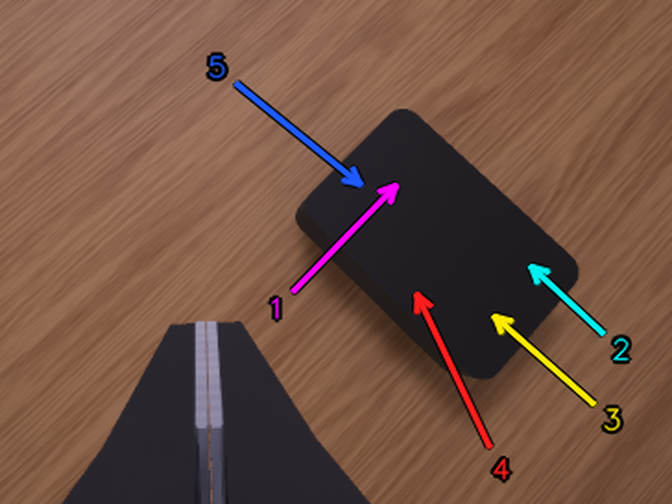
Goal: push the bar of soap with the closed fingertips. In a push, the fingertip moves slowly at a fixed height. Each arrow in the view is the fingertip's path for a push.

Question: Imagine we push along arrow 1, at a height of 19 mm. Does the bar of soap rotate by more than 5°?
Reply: Yes
